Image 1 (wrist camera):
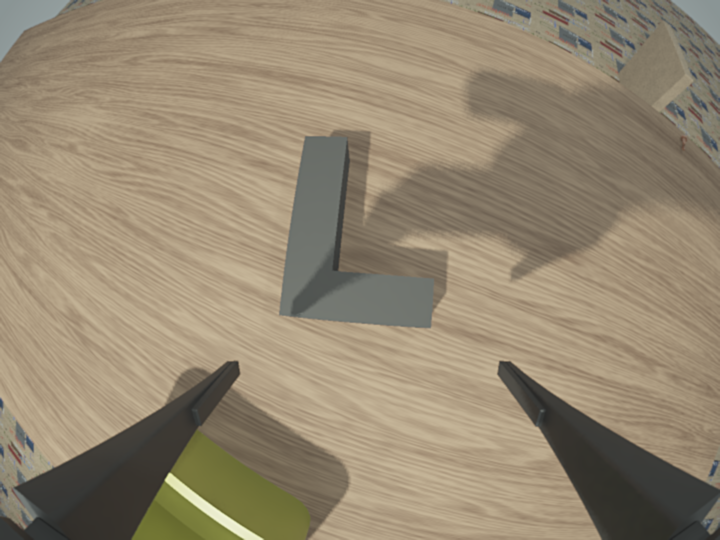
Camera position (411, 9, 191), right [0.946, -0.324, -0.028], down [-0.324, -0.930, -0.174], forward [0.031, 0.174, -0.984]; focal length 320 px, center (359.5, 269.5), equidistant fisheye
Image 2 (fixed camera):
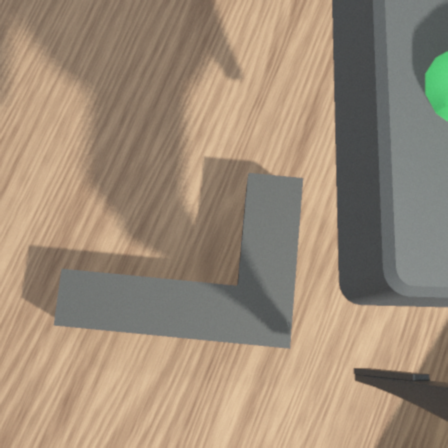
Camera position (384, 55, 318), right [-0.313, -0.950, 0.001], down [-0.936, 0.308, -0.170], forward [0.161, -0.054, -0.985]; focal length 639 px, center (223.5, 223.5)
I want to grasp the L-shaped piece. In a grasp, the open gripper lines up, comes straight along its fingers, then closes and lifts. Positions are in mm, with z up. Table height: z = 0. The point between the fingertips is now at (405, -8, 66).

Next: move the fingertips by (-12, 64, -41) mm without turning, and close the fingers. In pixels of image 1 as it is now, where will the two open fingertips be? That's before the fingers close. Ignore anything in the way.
(220, 255) and (406, 253)

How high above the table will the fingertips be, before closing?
25 mm

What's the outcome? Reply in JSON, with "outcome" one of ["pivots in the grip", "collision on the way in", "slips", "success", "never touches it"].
{"outcome": "success"}

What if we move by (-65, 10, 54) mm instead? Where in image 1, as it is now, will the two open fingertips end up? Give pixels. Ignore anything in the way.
(37, 387) and (314, 454)

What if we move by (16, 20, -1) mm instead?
(260, 310) and (513, 309)

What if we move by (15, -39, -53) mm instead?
(322, 413) and (502, 406)

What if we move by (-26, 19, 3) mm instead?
(174, 339) and (424, 348)
